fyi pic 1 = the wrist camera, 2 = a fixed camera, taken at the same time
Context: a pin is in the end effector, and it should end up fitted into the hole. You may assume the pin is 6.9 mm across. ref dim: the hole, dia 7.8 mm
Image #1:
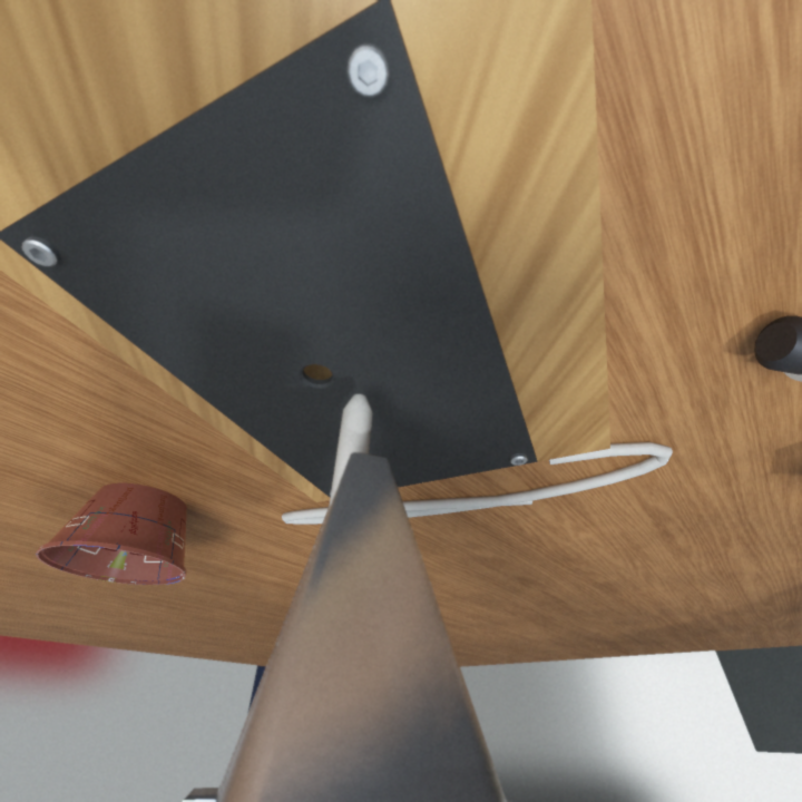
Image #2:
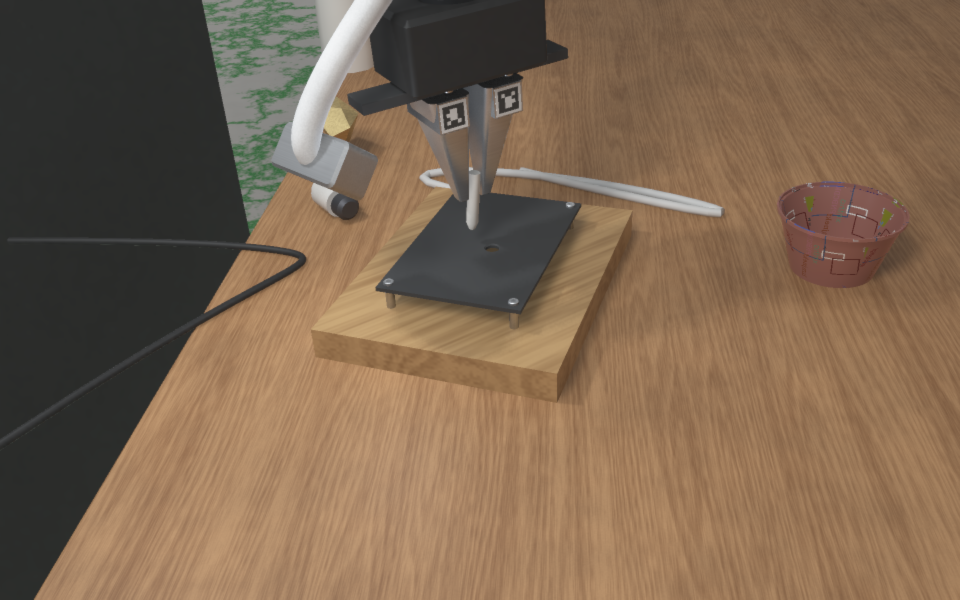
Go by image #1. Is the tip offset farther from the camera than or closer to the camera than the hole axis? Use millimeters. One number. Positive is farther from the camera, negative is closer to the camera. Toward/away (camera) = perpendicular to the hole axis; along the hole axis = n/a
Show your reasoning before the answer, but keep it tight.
Image #1: tip at x=359, y=398, hole at x=317, y=376
Image #2: tip at x=472, y=228, hole at x=492, y=247
Let g be the gap along the axis, d the offset away from image #1's camera, and s the offset to the right in image #1
s ≈ 11.2 mm
In image #1 it looks 3.1 mm out along the axis: 0.76 g + 0.65 d - 0.04 s = 3.1
In image #2 it looks -11.1 mm across the axis (right is positive): 0.83 d - 0.56 s = -11.1
Solving: g = 9.6 mm, d = -5.8 mm
=> -5.8
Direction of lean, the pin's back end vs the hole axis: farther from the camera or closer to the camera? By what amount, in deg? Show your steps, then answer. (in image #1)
Tip at x=359, y=398
10 mm back along its center line: x=355, y=434
If it were straight, that would be at x=356, y=432
The difference has a component of 2.4 px farther from the camera
At about 2.48 px/mm, that's 2.4 / 2.48 = 1.0 mm
Its back end leans asin(1.0 / 10) = 6° that way, so its tip points closer to the camera
=> farther, 6°
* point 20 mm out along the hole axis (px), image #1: x=304, y=441
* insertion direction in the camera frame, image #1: [0.01, -0.78, 0.62]
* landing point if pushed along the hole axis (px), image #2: x=472, y=243
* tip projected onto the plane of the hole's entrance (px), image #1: x=362, y=368
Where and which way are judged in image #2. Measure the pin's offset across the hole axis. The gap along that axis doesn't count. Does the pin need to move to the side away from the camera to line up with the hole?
No
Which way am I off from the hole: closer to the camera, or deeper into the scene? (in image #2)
Deeper into the scene.
